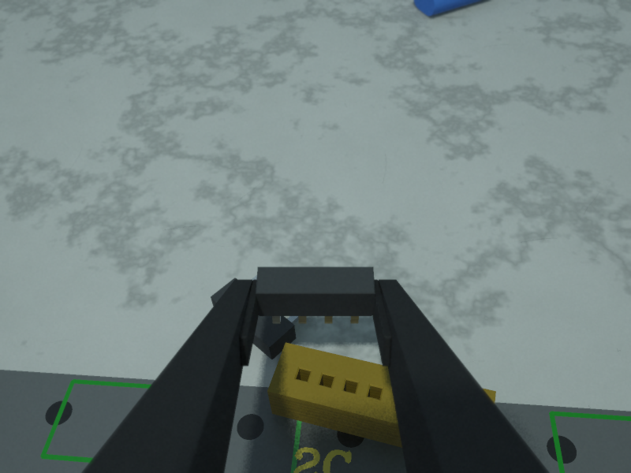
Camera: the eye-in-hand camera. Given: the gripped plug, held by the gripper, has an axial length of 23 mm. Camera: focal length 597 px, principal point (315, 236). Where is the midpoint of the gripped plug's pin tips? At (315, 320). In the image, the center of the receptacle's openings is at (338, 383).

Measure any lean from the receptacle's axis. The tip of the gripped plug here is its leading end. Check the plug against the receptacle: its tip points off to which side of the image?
Left

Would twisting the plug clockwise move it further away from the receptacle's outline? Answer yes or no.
No

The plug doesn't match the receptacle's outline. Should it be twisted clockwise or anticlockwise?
clockwise

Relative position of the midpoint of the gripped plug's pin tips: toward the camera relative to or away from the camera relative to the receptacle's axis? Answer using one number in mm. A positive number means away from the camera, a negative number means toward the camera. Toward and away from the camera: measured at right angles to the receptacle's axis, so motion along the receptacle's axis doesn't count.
10.7

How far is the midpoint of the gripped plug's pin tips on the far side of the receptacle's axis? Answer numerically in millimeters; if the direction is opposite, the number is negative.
10.7

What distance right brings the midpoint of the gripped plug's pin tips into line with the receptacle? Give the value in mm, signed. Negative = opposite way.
6.2

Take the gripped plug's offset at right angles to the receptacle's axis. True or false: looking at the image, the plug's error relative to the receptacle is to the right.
False

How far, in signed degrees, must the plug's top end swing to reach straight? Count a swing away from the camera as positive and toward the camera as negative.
+4°

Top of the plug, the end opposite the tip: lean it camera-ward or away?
Away

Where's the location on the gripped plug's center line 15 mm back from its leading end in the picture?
(315, 294)

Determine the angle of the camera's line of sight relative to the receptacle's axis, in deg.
28

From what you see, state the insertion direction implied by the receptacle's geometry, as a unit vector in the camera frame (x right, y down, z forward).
[0.04, 0.67, 0.74]

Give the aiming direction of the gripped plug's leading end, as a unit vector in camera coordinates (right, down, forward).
[0.00, 0.62, 0.79]

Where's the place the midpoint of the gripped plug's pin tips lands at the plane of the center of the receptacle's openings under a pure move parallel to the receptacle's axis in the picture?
(318, 355)
